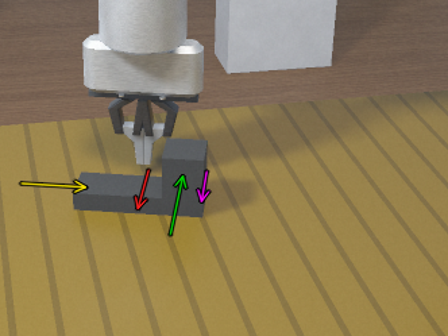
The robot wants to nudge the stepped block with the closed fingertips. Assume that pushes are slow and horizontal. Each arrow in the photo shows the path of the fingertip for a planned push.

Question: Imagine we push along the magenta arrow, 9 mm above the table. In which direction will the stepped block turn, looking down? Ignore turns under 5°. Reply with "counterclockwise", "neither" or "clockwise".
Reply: clockwise

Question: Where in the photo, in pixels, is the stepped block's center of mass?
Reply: [159, 183]

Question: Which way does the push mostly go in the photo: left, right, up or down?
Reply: down

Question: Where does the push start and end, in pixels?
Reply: From [206, 171] to [201, 201]
